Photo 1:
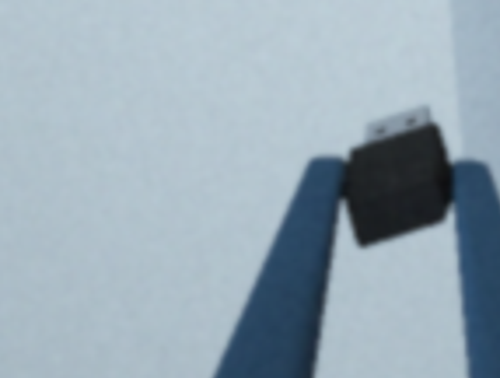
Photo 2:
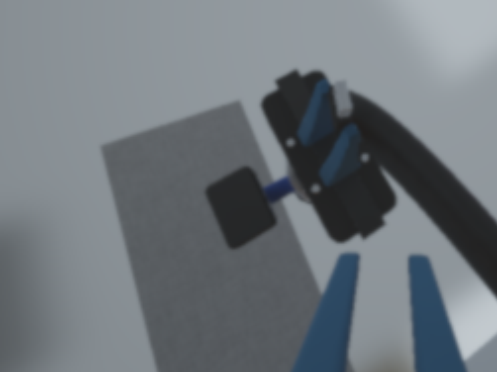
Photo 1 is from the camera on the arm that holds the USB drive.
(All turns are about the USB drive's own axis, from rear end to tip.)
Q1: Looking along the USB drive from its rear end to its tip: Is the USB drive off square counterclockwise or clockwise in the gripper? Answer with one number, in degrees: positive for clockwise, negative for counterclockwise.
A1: -19.1
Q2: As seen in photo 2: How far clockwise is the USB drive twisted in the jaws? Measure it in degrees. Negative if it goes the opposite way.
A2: 19.1
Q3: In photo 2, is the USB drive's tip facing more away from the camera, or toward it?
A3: toward
